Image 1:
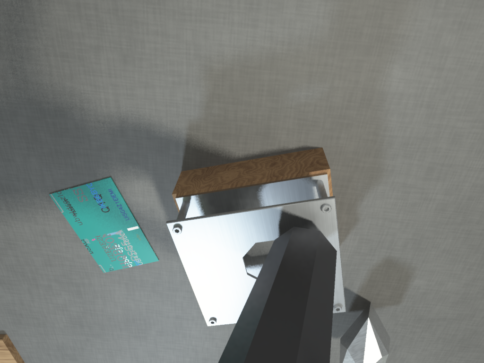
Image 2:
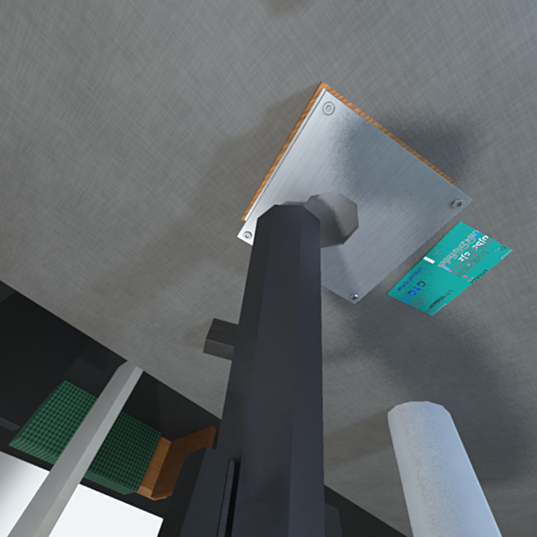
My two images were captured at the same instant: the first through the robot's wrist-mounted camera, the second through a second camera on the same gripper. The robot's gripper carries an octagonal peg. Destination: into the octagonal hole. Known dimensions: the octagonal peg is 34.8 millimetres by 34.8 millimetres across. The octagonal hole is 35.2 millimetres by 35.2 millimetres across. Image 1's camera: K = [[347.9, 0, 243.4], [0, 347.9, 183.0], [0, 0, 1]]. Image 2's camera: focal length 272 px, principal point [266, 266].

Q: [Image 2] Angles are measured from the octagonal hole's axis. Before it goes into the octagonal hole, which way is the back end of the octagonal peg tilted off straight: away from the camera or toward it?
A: The back end is tilted 19° away from the camera.
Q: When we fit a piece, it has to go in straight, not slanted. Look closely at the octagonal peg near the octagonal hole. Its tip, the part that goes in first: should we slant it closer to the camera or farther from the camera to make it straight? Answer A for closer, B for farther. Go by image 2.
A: B
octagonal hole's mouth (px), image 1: [272, 262]
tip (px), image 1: [303, 256]
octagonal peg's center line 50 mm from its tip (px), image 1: [290, 310]
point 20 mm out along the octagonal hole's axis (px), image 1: [273, 287]
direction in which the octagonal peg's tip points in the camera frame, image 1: [0.28, -0.27, 0.92]
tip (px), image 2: [288, 228]
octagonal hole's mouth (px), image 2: [327, 221]
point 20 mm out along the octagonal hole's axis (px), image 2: [329, 237]
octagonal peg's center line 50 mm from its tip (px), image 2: [282, 305]
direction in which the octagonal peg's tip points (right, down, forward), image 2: [0.11, -0.80, 0.58]
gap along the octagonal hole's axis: 11.1 mm
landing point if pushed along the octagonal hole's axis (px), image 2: [289, 220]
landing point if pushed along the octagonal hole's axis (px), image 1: [301, 243]
